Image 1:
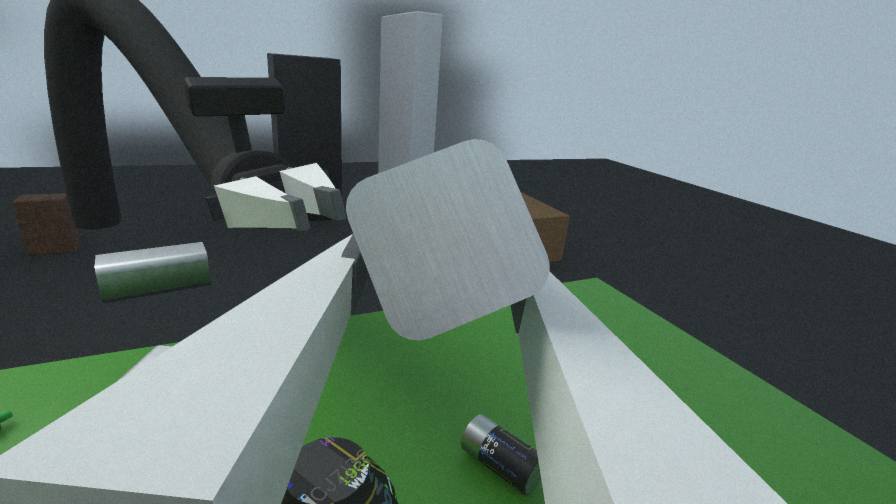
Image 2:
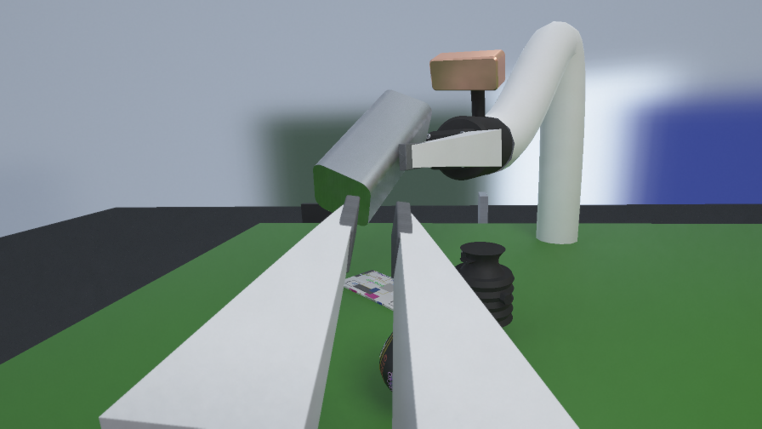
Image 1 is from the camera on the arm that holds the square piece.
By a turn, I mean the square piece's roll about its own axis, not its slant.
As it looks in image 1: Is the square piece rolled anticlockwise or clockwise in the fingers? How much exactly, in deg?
29 degrees anticlockwise
